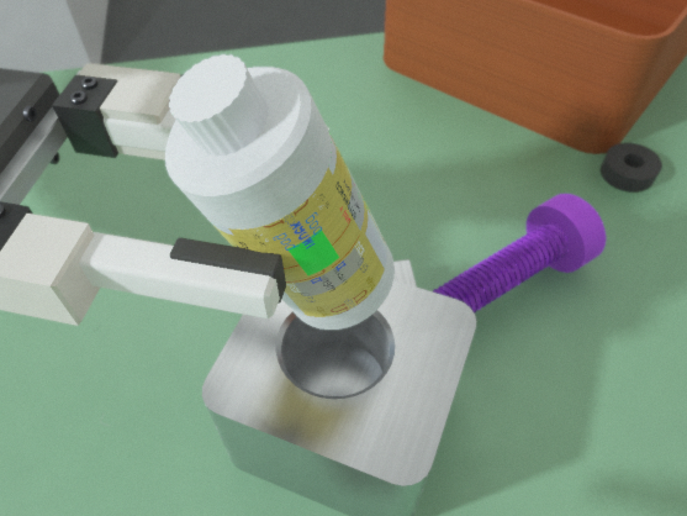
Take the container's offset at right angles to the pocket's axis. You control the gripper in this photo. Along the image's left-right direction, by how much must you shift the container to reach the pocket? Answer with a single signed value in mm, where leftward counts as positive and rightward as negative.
+2.7 mm

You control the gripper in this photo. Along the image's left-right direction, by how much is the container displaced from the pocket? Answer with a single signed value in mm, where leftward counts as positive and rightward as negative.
-2.7 mm

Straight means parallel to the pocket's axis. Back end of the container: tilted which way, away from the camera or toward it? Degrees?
Toward the camera, 6°

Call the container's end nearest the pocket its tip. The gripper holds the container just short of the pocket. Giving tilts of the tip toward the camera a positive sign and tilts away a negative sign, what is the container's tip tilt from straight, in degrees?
-6°

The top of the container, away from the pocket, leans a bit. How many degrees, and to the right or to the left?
19° to the left

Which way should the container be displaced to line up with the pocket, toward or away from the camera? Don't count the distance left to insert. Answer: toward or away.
toward
